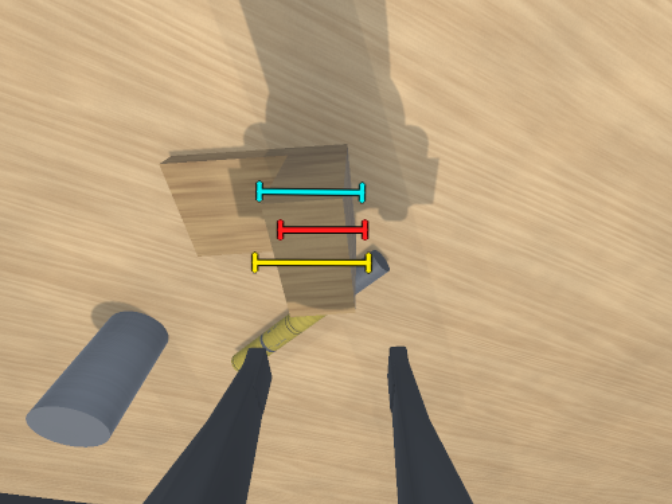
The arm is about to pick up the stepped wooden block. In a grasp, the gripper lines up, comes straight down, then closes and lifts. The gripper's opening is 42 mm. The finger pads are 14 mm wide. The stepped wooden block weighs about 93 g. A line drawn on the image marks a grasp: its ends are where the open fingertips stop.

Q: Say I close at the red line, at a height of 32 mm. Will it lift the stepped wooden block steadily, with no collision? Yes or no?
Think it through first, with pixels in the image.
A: Open fingertips: (280, 229) and (365, 229)
Way in: clear.
The fingers overlap it by 39 mm from their tips.
Width at the pads: 29 mm
Once gripped, the pads press on it head-on.
Weight: about 93 g
Center of mass: (295, 217), 15 mm horizontally from the middle of where it's gripped
The pads can hold that.
Answer: Yes
